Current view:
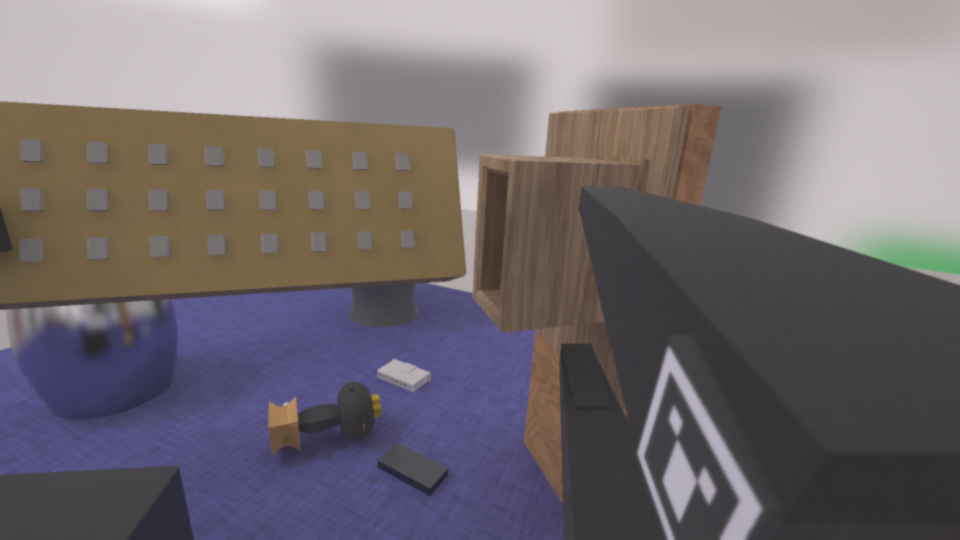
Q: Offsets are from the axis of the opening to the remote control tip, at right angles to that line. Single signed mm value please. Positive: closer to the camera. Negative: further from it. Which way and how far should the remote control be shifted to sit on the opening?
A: -14.7
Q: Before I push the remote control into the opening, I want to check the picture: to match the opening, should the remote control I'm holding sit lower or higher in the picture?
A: lower
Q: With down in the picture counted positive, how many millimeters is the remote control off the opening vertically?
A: -11.0 mm
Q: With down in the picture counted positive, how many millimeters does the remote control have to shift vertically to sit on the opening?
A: 11.0 mm
